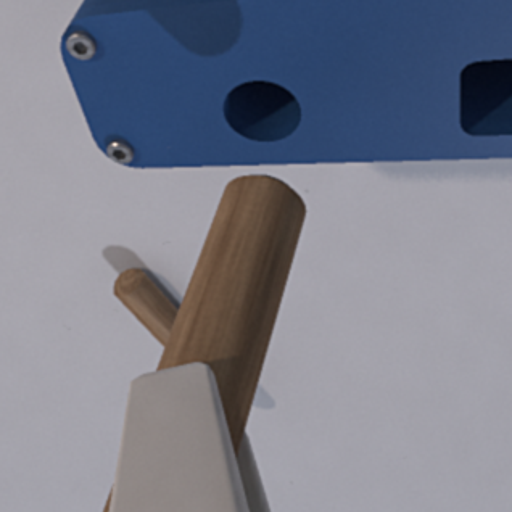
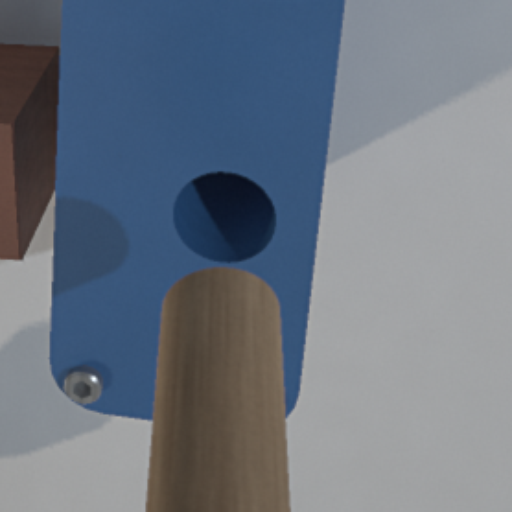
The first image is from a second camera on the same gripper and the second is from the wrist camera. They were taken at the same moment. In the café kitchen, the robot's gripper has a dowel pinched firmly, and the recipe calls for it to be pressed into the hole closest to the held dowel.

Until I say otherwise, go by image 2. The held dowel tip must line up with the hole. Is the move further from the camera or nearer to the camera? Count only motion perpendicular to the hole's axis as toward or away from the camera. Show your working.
Image 2: leading end at [221, 298], hole at [224, 217]
Image 1: leading end at [267, 194], hole at [261, 112]
Let g be the gap along the axis, d the offset away from image 2's camera, and s the offset to the right in image 2
s ≈ 1.2 mm
In image 2 it looks 8.9 mm out along the axis: 0.57 g + 0.82 d - 0.01 s = 8.9
In image 1 it looks 3.8 mm across the axis (right is positive): -0.96 d + 0.27 s = 3.8
Solving: g = 20.8 mm, d = -3.6 mm
Answer: Further
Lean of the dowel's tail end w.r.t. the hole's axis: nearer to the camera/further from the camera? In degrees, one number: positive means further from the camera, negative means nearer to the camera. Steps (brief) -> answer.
Leading end at [221, 298]
20 mm back along its center line: [218, 460]
If it were straight, that would be at [200, 437]
The difference has a component of 21.3 px further from the camera
At about 8.18 px/mm, that's 21.3 / 8.18 = 2.6 mm
Its tail end leans asin(2.6 / 20) = 7° that way, so its leading end points nearer to the camera
Answer: 7
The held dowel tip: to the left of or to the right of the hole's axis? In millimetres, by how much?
Right, 1.2 mm
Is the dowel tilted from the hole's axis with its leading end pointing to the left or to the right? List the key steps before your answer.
Leading end at [221, 298]
20 mm back along its center line: [218, 460]
If it were straight, that would be at [200, 437]
The difference has a component of 22.4 px to the right
At about 10.14 px/mm, that's 22.4 / 10.14 = 2.2 mm
Its tail end leans asin(2.2 / 20) = 6° that way, so its leading end points to the left
Answer: Left
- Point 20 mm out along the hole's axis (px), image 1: [245, 185]
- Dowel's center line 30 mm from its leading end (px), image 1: [214, 354]
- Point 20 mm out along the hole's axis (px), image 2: [207, 318]
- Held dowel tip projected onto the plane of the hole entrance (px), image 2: [236, 196]
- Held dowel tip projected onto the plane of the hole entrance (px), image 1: [281, 117]
